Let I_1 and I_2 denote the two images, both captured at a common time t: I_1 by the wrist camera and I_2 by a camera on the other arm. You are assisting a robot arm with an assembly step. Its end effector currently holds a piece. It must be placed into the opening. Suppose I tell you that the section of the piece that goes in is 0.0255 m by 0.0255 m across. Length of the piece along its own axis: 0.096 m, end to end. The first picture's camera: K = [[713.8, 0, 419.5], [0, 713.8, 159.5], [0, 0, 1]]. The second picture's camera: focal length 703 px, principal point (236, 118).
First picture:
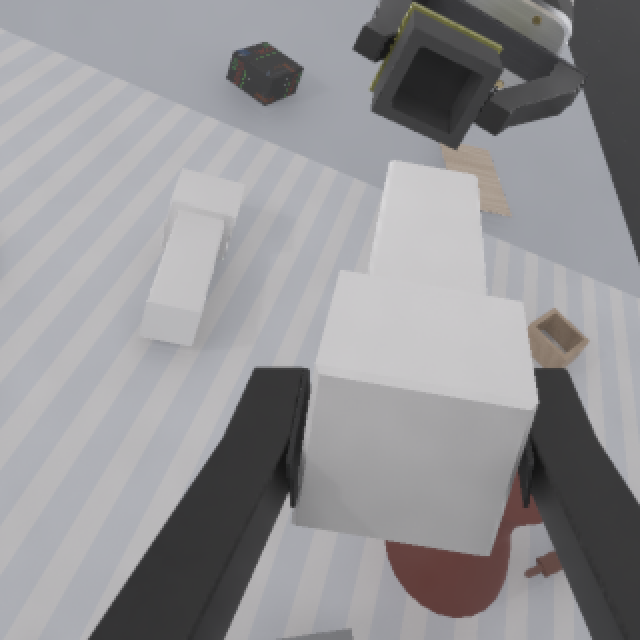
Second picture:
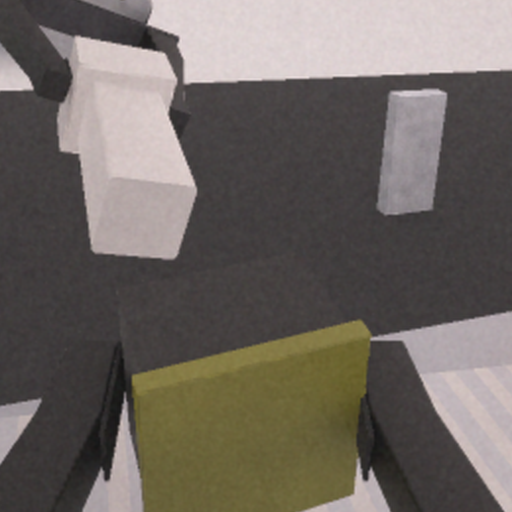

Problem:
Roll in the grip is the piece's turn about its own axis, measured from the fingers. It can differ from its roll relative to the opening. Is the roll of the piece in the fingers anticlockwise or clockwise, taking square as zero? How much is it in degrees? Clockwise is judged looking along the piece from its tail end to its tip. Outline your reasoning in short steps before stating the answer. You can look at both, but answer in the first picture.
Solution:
Across its tip, its midline runs from (382, 199) to (469, 214)
Square in the fingers, that would run from (382, 205) to (470, 208)
So it's rolled about 10° clockwise
=> 10 deg clockwise

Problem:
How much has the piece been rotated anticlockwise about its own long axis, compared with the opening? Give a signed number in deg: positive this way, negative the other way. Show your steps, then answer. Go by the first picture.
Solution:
Across its tip, its midline runs from (382, 199) to (469, 214)
Matched to the opening, that would run from (386, 188) to (465, 225)
So it's rolled about 17° anticlockwise
=> 17

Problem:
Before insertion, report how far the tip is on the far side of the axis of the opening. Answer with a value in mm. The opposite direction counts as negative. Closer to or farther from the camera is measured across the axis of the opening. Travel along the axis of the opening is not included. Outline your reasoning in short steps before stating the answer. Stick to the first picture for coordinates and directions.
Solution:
The first picture: tip at (426, 207), opening at (436, 91)
The second picture: tip at (144, 219), opening at (211, 340)
Let g be the gap along the axis, d the offset away from the first picture's camera, and s the offset to the right in the first picture
s ≈ -4.9 mm
In the first picture it looks 32.9 mm out along the axis: 0.36 g + 0.93 d + 0.02 s = 32.9
In the second picture it looks 38.1 mm out along the axis: 0.71 g - 0.49 d + 0.51 s = 38.1
Solving: g = 64.5 mm, d = 10.5 mm
=> 10.5

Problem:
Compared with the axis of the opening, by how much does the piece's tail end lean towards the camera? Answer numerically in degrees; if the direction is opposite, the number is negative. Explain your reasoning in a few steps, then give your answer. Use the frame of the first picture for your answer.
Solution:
If it were straight, the piece would be seen about 31° from end-on
It's seen about 27° from end-on
Its tail end leans 31 - 27 = 4° nearer to the camera, so its tip points further from the camera
=> 4
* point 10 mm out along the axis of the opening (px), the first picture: (437, 101)
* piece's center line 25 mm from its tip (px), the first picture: (423, 251)
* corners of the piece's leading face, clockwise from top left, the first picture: (389, 159), (478, 175), (460, 252), (375, 237)
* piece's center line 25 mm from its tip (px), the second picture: (133, 174)
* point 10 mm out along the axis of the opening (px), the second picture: (198, 308)
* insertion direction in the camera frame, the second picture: [0.32, 0.41, -0.86]
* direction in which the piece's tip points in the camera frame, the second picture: [0.25, 0.44, -0.86]
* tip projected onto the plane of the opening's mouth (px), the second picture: (208, 384)
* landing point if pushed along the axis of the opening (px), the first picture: (424, 118)

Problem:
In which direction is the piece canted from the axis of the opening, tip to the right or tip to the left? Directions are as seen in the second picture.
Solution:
left

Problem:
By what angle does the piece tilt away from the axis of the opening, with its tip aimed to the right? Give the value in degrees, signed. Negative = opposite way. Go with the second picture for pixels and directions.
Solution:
-4
